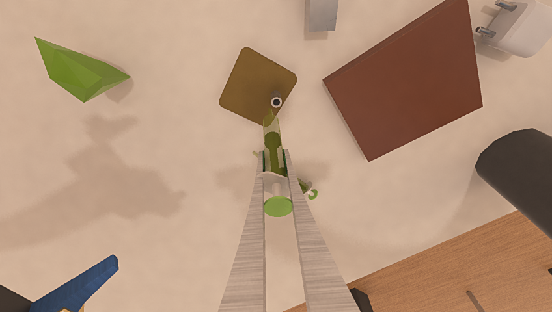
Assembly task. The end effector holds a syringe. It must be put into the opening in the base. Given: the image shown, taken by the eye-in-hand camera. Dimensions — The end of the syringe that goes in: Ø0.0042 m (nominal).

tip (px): (269, 109)
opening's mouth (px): (276, 102)
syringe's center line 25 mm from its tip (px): (271, 125)
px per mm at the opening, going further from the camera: 1.1
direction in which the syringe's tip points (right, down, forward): [-0.04, -0.63, 0.77]
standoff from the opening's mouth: 15.9 mm
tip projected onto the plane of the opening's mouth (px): (269, 102)
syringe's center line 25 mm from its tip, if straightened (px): (270, 124)

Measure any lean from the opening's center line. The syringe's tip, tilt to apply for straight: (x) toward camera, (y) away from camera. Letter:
y

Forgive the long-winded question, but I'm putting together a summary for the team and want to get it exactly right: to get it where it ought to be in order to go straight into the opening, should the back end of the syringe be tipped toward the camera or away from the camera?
Toward

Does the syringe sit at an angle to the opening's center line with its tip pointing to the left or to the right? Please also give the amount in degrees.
0 deg

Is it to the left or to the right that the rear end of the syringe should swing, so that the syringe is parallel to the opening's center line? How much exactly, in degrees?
0 deg
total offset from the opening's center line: 6.5 mm
